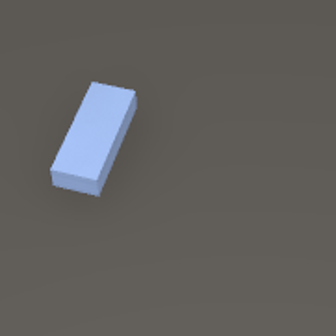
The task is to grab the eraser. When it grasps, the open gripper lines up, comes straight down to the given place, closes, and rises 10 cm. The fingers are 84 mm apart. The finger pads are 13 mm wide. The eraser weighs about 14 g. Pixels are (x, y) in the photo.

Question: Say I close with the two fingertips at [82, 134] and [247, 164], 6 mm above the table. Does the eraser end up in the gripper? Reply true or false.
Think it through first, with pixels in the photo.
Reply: Way in: a finger hits the eraser at [76, 135].
Answer: false
